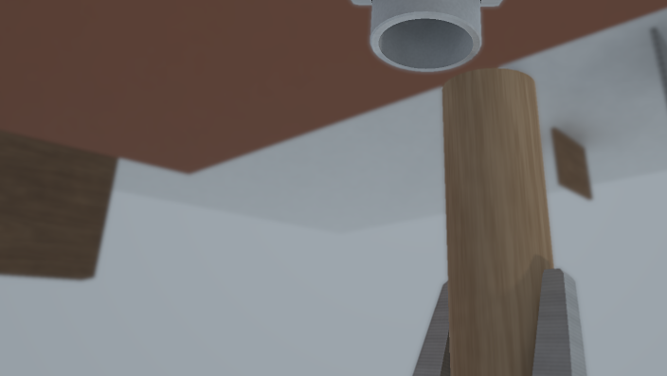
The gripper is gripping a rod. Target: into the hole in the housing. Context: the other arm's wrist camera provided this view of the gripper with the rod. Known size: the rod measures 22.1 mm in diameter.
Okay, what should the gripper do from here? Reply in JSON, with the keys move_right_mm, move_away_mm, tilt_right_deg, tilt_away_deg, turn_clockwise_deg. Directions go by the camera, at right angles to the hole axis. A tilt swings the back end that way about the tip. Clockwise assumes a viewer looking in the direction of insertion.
{"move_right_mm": -14.7, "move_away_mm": -3.5, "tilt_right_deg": -1, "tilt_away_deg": -2, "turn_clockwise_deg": 0}
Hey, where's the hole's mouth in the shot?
(425,45)
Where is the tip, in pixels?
(488,89)
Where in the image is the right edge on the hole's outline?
(473,44)
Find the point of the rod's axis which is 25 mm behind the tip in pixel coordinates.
(495,192)
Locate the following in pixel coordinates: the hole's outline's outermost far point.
(428,68)
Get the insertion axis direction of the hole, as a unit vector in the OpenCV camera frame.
[0.01, -0.92, 0.40]
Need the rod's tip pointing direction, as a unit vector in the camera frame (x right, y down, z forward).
[-0.02, -0.93, 0.37]
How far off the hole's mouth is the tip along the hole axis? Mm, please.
10.3 mm
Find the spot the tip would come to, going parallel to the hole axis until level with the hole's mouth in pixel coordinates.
(486,51)
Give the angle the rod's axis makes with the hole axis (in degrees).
3°
